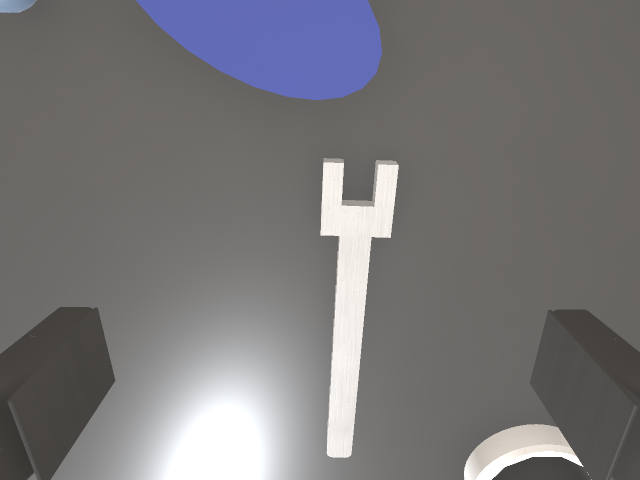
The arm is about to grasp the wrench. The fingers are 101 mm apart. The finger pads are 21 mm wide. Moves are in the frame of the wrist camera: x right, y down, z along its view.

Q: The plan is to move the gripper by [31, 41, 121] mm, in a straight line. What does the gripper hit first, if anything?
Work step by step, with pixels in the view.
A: Path of the gripper's tip: [322, 346] to [379, 365]
Height above the table: 142 mm to 46 mm
Nothing is in the way.
Answer: Nothing

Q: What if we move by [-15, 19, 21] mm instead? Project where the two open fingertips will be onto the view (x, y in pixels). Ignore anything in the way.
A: [91, 394] and [446, 396]

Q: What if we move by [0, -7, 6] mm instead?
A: [119, 311] and [526, 314]

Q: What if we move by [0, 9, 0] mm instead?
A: [107, 384] and [538, 386]

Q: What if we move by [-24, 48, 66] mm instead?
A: [132, 424] and [388, 426]
